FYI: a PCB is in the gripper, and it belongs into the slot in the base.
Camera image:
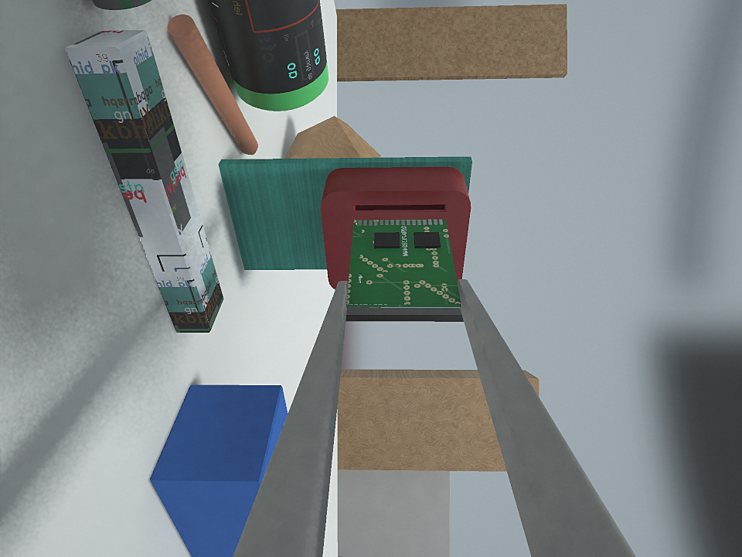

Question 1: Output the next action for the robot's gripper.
It's lined up and straight, so guide it straight in.
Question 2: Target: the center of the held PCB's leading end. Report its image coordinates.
(399, 220)
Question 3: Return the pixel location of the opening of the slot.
(399, 208)
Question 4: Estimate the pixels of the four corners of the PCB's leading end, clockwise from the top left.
(353, 219), (445, 218), (445, 222), (354, 223)
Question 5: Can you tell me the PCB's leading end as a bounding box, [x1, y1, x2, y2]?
[353, 218, 445, 223]
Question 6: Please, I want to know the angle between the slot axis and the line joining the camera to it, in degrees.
31 degrees
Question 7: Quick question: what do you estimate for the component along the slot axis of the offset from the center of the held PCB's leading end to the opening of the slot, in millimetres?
9.0 mm
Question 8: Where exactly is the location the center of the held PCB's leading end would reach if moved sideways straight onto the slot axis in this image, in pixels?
(400, 221)
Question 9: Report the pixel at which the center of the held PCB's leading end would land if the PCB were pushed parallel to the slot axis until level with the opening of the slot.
(399, 208)
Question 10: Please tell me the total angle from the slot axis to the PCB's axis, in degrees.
1 degree
